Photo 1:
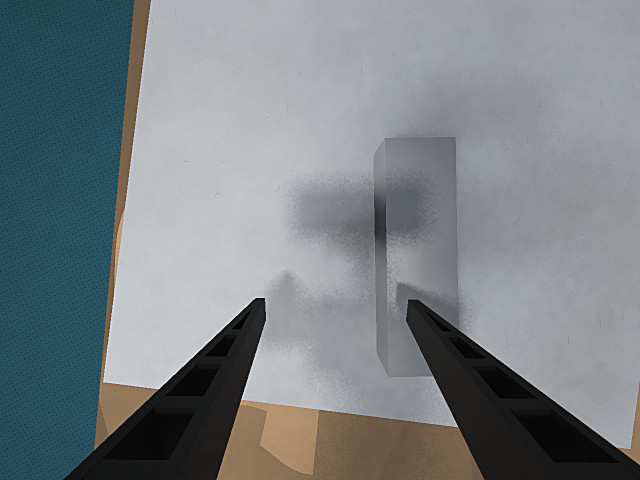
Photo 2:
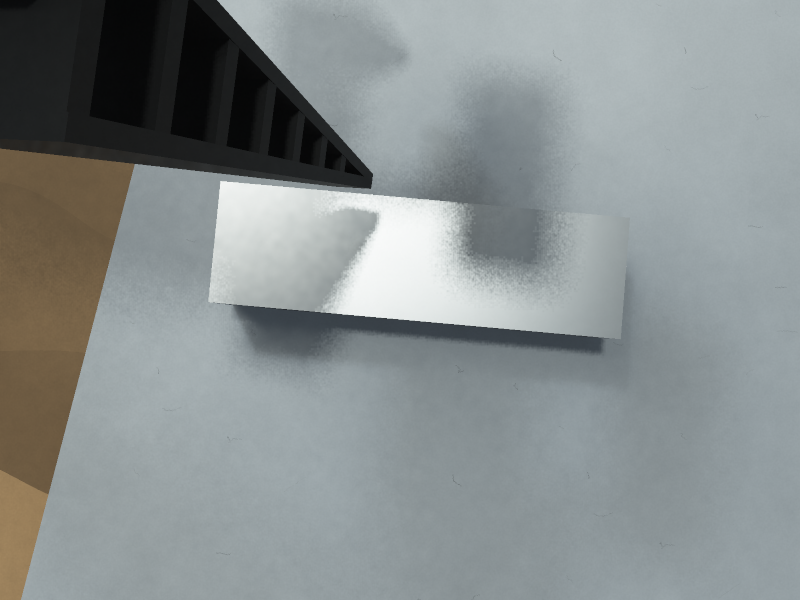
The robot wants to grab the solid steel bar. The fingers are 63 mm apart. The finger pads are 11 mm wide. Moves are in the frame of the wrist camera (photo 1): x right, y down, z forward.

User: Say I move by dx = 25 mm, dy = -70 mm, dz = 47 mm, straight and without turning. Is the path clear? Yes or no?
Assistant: No

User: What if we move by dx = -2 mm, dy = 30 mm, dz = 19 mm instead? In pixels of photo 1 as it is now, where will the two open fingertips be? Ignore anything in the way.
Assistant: (269, 356) and (391, 357)

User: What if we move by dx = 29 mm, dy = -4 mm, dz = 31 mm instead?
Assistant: (329, 287) and (441, 288)

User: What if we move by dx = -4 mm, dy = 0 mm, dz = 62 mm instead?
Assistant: (277, 285) and (370, 286)

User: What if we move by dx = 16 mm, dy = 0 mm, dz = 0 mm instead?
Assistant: (302, 308) and (443, 310)
